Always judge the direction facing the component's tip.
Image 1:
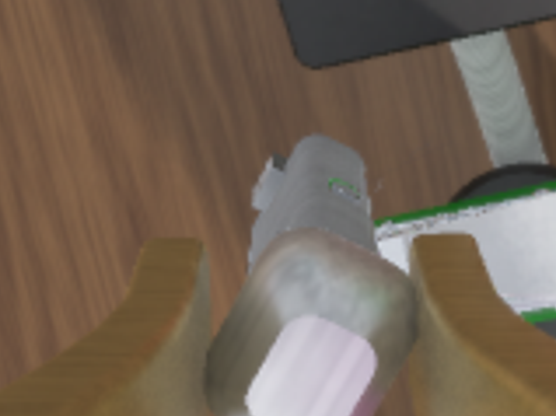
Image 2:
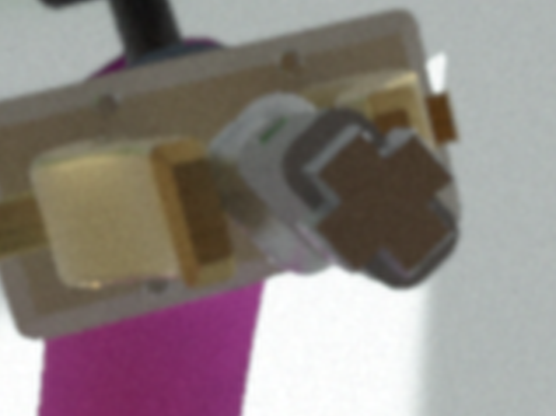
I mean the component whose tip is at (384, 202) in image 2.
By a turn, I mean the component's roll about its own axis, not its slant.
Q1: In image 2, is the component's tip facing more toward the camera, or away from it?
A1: toward

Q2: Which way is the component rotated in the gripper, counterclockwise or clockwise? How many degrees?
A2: counterclockwise, 28.8°

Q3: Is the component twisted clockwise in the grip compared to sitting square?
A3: no
